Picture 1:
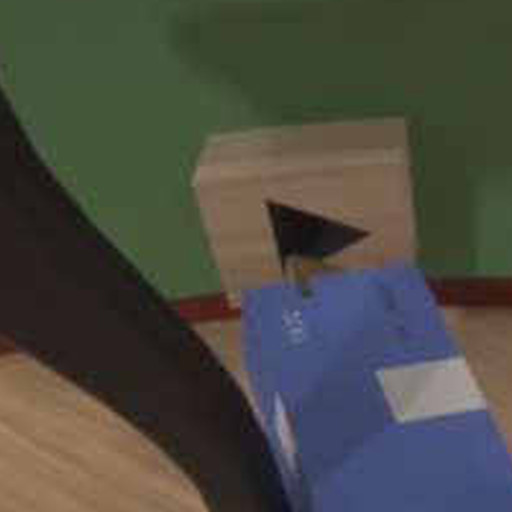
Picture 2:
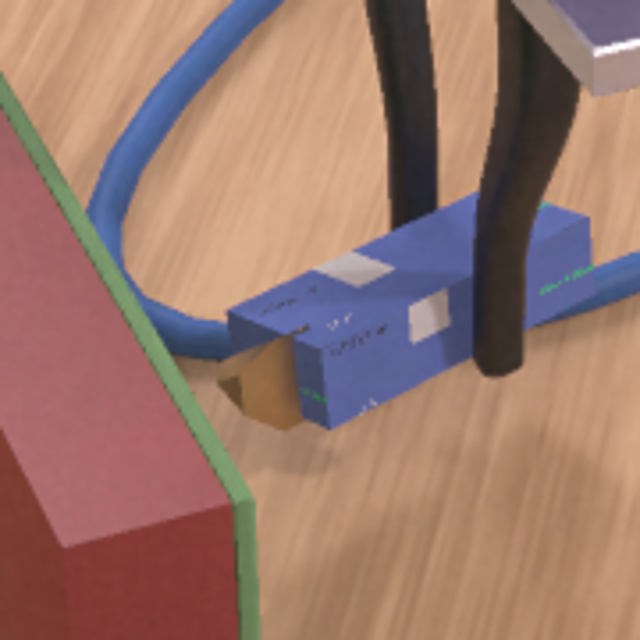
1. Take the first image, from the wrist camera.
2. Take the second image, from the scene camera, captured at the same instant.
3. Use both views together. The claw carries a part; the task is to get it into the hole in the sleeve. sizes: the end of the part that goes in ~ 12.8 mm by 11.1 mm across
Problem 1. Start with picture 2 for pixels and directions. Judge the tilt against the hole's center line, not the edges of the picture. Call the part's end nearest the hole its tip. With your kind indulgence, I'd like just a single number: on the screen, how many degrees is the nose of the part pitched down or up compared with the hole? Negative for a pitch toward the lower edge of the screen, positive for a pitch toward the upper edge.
-10°
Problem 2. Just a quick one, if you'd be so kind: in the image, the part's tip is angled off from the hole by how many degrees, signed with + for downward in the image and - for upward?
+10°
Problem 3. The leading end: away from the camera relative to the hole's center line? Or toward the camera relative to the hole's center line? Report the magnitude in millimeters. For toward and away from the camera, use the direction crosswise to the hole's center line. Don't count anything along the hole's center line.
toward, 0.3 mm
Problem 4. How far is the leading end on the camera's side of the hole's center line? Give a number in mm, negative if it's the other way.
0.3
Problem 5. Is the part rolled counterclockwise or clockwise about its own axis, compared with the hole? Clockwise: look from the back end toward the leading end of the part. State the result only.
clockwise
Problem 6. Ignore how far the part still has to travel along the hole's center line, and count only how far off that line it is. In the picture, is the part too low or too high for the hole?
It's too high in the picture.
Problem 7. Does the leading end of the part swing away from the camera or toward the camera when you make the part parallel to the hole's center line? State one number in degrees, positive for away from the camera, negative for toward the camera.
19
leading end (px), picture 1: (308, 270)
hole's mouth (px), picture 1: (307, 238)
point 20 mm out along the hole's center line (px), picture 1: (286, 353)
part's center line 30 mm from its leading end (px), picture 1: (392, 472)
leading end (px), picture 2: (233, 391)
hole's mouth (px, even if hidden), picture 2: (168, 431)
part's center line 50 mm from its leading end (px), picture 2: (520, 250)
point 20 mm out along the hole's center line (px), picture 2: (320, 392)
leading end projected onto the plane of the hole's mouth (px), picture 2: (163, 409)
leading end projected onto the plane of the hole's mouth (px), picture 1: (317, 222)
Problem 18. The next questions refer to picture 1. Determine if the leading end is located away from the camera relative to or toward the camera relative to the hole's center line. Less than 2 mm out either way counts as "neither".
toward
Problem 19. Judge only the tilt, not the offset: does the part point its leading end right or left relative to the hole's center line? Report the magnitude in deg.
left, 21 degrees
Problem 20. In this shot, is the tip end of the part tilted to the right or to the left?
It's tilted to the left.
